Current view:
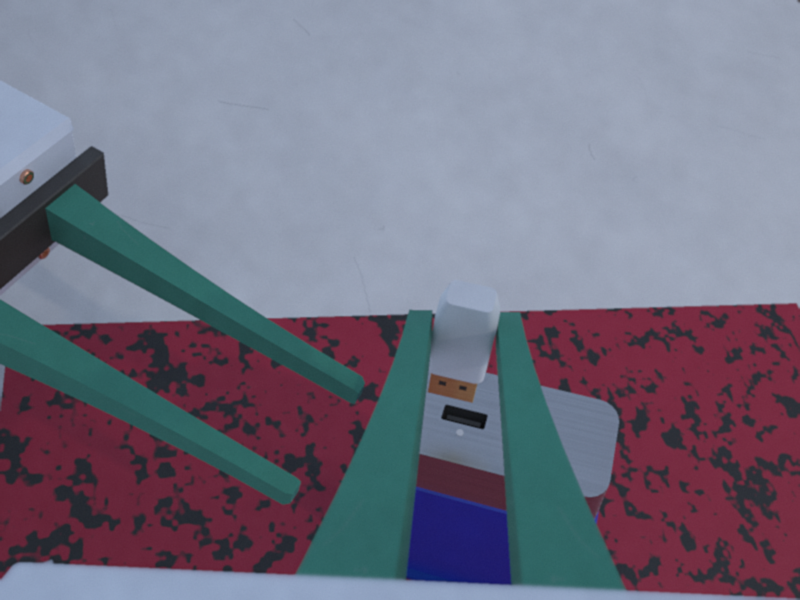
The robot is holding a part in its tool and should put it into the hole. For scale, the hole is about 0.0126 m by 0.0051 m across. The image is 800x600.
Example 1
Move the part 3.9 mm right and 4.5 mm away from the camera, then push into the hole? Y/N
No. Tilt the part's back end 5° left and 3° toward the camera, pivoting on its tip. Turn it 4° clockwise, as seen from its back end. Then make that move, and guide it straight in.
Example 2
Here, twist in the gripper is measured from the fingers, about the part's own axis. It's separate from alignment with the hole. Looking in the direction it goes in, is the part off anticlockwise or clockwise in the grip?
clockwise
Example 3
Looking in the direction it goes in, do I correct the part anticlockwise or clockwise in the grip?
anticlockwise
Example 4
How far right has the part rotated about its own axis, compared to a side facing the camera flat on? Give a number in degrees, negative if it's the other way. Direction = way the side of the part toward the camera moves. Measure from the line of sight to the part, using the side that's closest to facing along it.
-1
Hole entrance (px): (464, 416)
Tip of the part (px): (451, 391)
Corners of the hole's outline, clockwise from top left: (445, 403), (488, 414), (484, 430), (440, 419)
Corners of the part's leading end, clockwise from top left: (430, 379), (475, 389), (472, 403), (427, 392)
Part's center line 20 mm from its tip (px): (461, 344)
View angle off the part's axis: 35°
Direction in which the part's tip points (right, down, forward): [-0.08, 0.65, 0.75]
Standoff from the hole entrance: 20.1 mm
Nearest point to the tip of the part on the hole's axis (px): (467, 377)
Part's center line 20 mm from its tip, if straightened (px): (454, 346)
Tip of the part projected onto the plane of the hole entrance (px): (449, 429)
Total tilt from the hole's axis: 6°
